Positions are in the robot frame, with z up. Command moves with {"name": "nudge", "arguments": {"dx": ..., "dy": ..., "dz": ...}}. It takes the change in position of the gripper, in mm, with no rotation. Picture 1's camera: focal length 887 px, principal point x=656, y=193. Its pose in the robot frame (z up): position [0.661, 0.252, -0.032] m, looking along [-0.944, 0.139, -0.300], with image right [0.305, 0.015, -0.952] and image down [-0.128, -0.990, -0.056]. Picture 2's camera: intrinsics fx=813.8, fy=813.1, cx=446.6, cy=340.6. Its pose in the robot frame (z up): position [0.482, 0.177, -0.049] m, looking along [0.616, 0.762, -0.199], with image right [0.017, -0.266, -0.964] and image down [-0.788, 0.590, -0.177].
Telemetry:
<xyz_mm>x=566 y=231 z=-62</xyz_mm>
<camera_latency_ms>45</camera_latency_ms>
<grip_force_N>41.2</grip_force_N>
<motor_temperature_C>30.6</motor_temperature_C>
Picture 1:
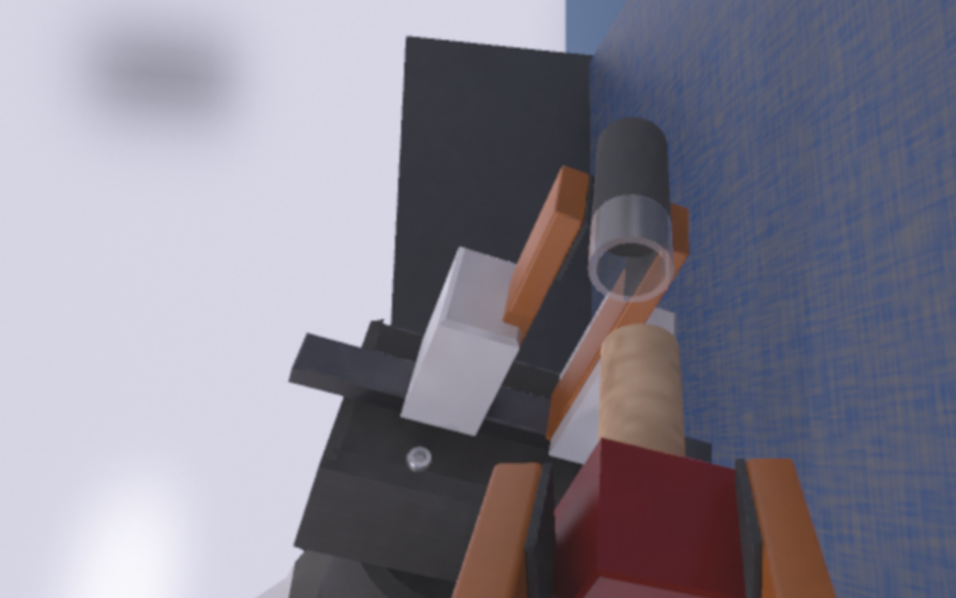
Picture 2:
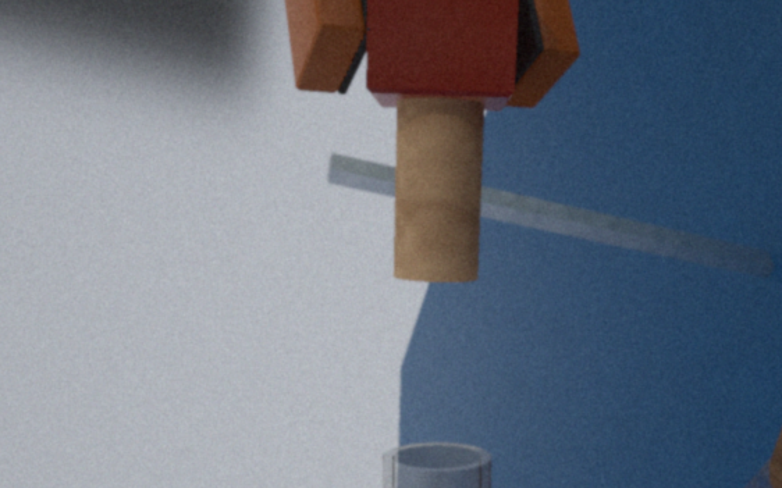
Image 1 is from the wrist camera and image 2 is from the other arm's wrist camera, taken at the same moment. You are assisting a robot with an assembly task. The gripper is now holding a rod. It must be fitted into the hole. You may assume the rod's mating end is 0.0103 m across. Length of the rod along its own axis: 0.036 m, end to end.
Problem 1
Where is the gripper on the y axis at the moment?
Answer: 231

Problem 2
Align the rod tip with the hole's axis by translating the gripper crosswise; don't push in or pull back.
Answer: {"name": "nudge", "arguments": {"dx": -3, "dy": -3, "dz": 1}}
